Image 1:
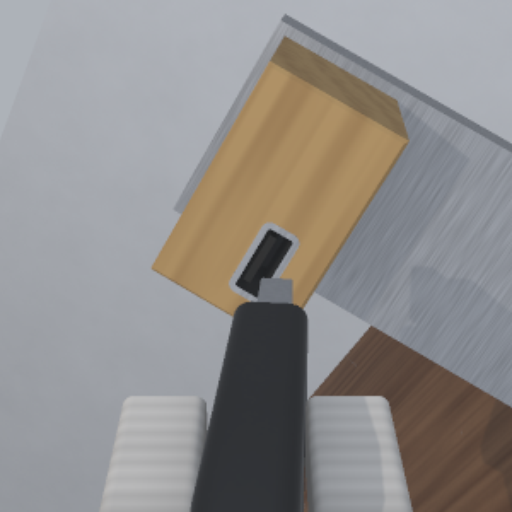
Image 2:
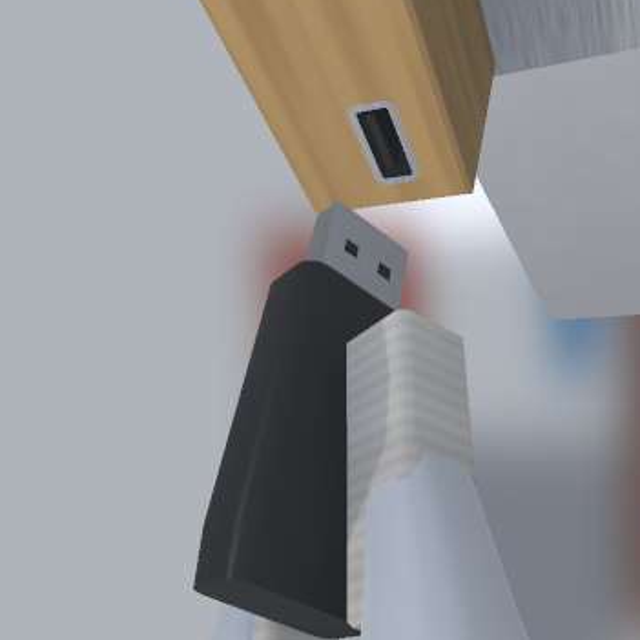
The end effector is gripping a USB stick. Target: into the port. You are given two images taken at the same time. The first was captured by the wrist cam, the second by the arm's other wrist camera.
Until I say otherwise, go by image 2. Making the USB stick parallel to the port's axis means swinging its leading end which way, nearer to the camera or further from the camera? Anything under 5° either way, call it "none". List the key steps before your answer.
If it were straight, the USB stick would be seen about 49° from end-on
It's seen about 48° from end-on
Its back end leans 49 - 48 = 1° nearer to the camera, so its leading end points further from the camera
So: none

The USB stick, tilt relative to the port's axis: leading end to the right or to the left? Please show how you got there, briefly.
Leading end at (363, 233)
30 mm back along its center line: (319, 440)
If it were straight, that would be at (310, 440)
The difference has a component of 8.9 px to the right
At about 9.25 px/mm, that's 8.9 / 9.25 = 1.0 mm
Its back end leans asin(1.0 / 30) = 2° that way, so its leading end points to the left
So: Left

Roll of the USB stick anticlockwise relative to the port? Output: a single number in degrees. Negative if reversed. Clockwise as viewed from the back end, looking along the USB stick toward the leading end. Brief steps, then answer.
Across its leading end, its midline runs from (327, 207) to (398, 258)
Matched to the port, that would run from (346, 199) to (379, 265)
So it's rolled about 29° anticlockwise
So: 29

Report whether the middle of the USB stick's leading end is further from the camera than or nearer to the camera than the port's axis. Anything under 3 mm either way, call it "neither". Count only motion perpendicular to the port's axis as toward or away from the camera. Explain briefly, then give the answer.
Image 2: leading end at (363, 233), port at (385, 144)
Image 1: leading end at (276, 316), port at (263, 263)
Let g be the gap along the axis, d the offset away from image 2's camera, and s the offset to the right in image 2
s ≈ 0.2 mm
In image 2 it looks 10.9 mm out along the axis: 0.68 g + 0.74 d = 10.9
In image 1 it looks 3.6 mm across the axis (right is positive): -0.73 d + 0.69 s = 3.6
Solving: g = 21.2 mm, d = -4.7 mm
So: Nearer
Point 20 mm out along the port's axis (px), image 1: (248, 324)
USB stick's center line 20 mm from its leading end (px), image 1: (265, 408)
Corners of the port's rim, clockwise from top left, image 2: (354, 112), (387, 106), (413, 174), (383, 179)
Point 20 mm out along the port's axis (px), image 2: (357, 249)
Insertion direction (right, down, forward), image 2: [0.21, -0.86, 0.47]
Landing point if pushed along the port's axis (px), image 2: (393, 119)
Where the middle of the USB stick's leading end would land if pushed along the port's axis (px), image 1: (288, 252)

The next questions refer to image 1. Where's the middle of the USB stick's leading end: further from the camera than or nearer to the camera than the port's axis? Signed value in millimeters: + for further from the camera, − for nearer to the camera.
-3.0
